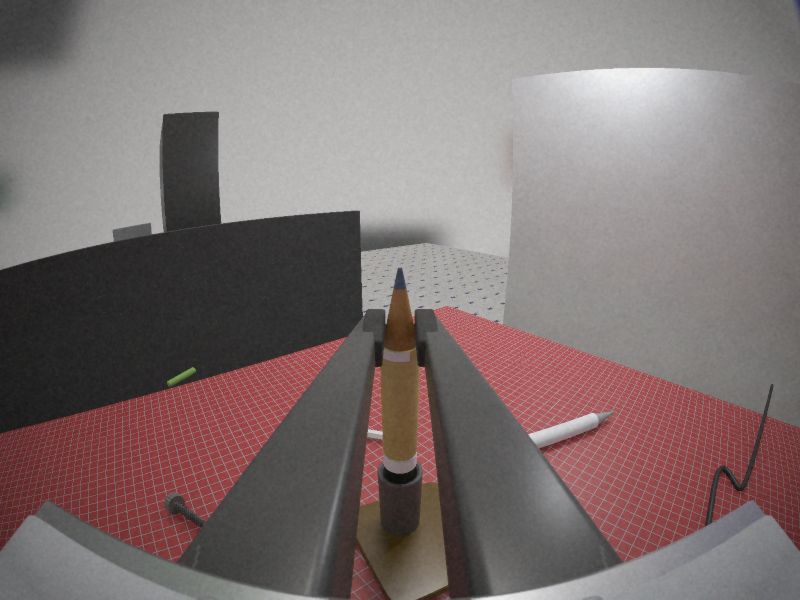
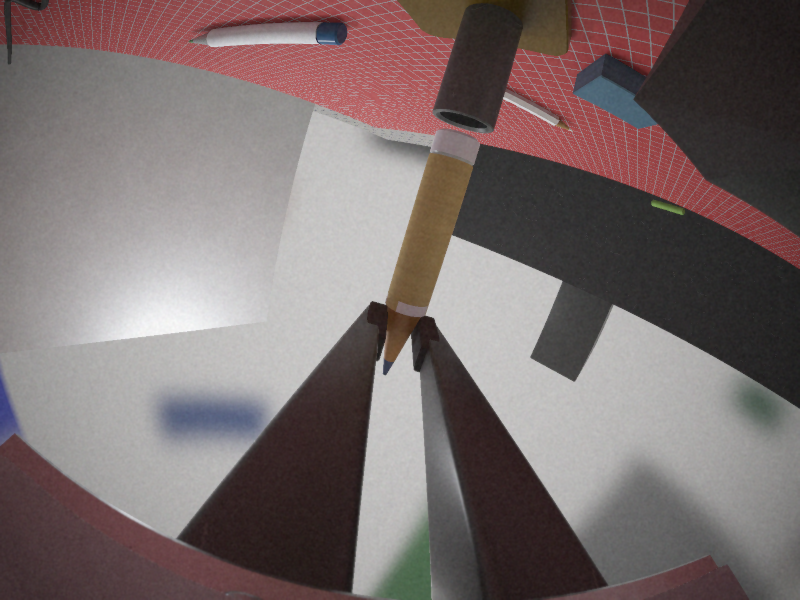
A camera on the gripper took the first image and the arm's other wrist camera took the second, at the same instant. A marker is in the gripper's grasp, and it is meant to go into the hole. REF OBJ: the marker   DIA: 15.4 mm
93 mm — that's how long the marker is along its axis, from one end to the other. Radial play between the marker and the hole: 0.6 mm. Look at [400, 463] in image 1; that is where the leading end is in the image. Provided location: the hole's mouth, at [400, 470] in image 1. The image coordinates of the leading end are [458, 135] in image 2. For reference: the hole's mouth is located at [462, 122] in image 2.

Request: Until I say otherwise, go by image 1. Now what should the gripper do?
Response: It's lined up and straight, so push it straight in.
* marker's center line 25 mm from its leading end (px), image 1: [400, 423]
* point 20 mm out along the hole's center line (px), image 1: [400, 440]
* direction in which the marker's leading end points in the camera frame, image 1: [0.00, 0.95, 0.31]
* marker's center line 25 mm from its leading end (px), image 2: [437, 204]
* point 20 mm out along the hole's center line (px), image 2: [446, 176]
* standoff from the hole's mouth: 5 mm
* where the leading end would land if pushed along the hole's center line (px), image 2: [462, 122]
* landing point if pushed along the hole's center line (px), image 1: [400, 470]

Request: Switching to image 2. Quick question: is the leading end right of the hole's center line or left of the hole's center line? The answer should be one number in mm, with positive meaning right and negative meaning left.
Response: 0
